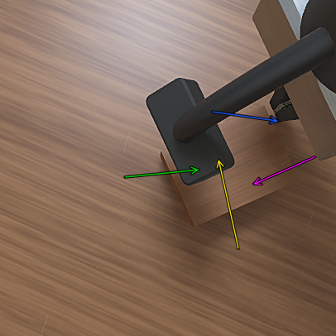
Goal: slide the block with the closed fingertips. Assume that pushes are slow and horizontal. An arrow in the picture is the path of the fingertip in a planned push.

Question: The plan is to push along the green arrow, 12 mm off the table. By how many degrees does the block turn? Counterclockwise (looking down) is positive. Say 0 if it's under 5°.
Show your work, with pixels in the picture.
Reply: The push goes from (124, 177) to (197, 169).
In the picture, it goes mostly right.
The center of mass is at (226, 167).
The push's line passes through the center of mass.
Pushing right, through the center of mass, slides it with almost no turn.
Answer: 0
